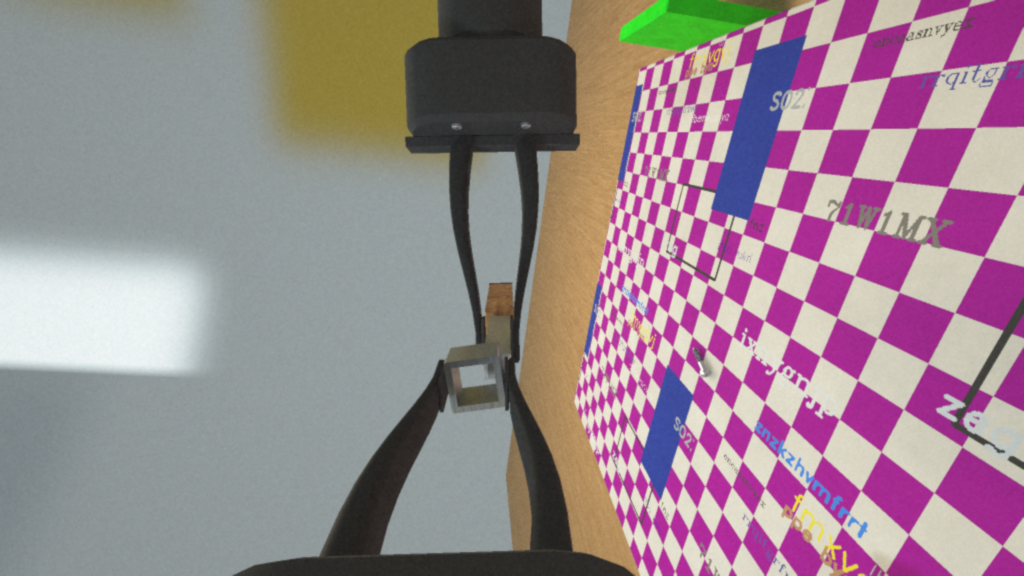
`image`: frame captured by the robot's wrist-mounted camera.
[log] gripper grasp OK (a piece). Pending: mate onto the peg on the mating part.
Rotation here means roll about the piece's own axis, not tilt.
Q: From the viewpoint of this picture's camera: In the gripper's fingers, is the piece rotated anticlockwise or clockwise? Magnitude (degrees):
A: 7 degrees anticlockwise

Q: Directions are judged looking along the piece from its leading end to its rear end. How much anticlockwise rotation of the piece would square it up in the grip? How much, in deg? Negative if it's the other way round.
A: 7

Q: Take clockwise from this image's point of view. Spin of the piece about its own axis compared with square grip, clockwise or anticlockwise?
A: Anticlockwise

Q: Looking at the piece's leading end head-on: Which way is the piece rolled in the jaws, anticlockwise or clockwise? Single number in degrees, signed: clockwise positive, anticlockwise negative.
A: 7
